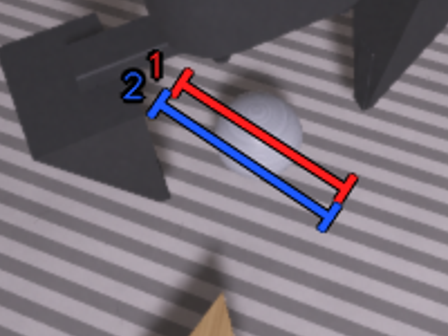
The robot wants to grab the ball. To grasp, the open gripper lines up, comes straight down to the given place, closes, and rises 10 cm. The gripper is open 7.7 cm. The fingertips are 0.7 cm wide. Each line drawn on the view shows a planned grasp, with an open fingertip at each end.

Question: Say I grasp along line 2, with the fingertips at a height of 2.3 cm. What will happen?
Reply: It slips out as the fingers close.
